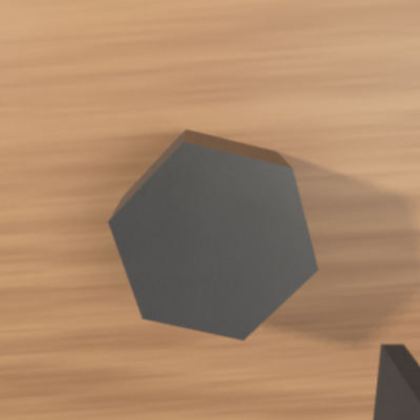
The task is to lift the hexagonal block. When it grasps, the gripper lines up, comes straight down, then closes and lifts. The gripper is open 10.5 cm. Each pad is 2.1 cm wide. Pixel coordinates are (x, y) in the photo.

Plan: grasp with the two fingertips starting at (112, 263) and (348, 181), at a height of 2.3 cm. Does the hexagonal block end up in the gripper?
Yes
